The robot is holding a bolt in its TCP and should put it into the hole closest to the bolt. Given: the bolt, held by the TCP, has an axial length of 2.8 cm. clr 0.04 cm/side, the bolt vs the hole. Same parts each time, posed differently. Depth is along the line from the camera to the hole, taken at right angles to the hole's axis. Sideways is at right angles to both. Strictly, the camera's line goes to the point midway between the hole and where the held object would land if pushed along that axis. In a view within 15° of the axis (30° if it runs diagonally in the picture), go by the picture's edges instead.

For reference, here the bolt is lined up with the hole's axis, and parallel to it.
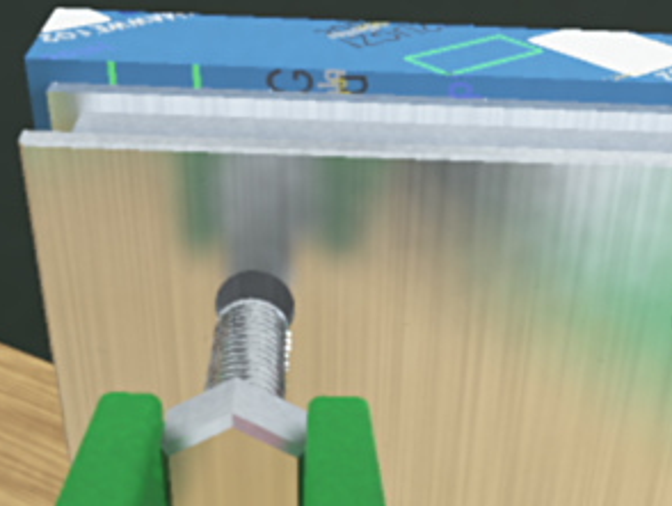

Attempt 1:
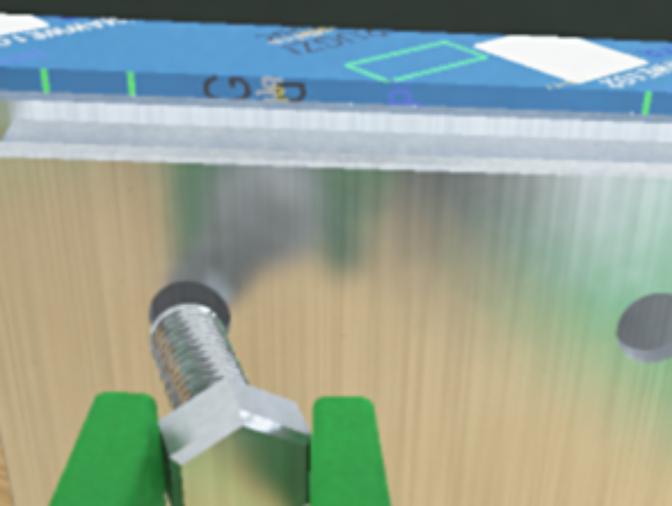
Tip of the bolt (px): (186, 337)
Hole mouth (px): (190, 318)

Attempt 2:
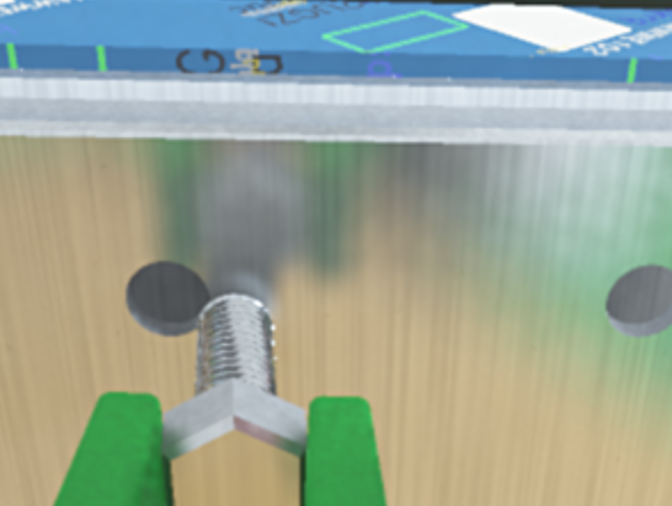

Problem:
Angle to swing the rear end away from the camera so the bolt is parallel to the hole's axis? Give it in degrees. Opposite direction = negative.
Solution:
0
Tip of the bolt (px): (235, 326)
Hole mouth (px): (168, 299)

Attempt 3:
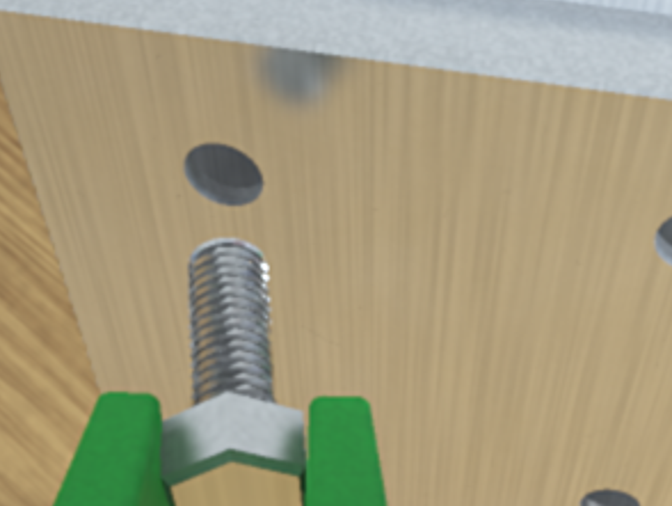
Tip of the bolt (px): (227, 264)
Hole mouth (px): (223, 175)

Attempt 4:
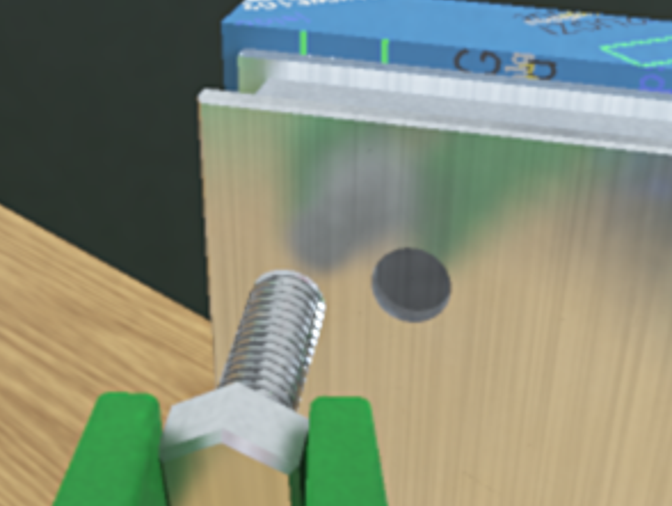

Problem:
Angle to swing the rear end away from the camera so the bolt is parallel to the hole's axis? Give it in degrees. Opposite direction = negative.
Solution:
-9
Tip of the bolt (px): (288, 299)
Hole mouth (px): (411, 286)

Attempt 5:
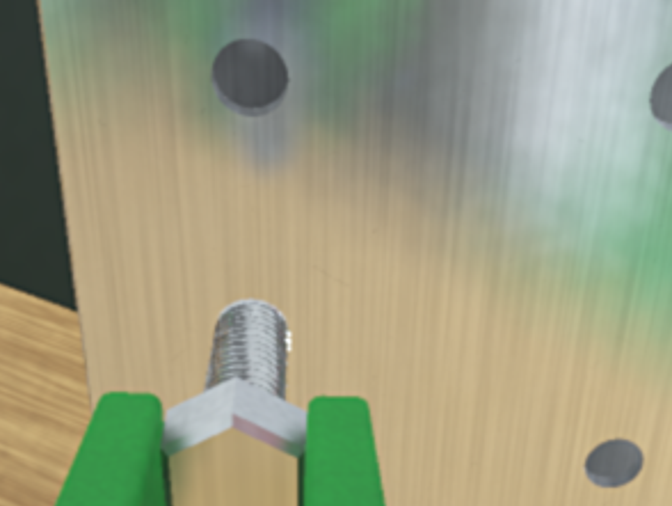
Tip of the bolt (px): (252, 331)
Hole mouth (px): (250, 78)

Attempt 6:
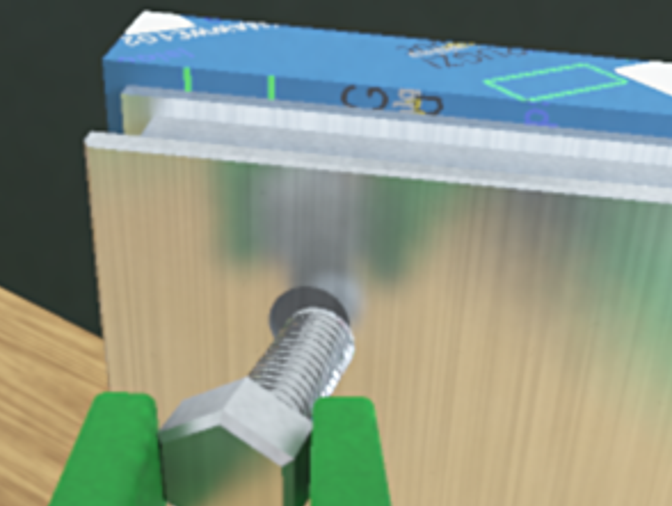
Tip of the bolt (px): (319, 340)
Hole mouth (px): (309, 323)

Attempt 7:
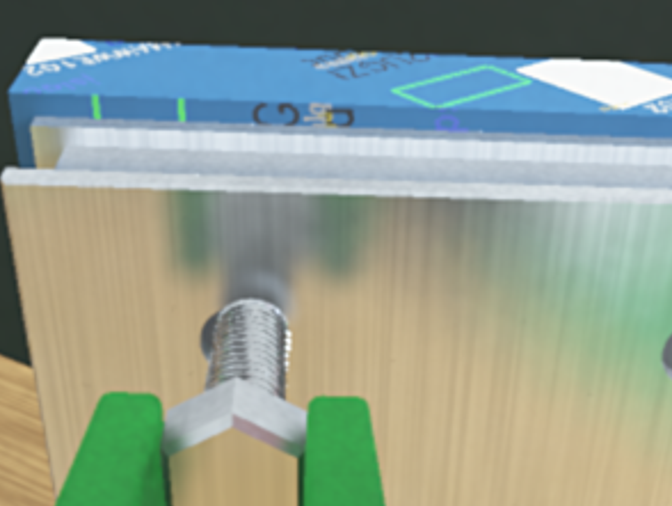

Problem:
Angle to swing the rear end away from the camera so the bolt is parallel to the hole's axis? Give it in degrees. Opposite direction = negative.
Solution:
0
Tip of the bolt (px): (252, 331)
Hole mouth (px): (240, 342)
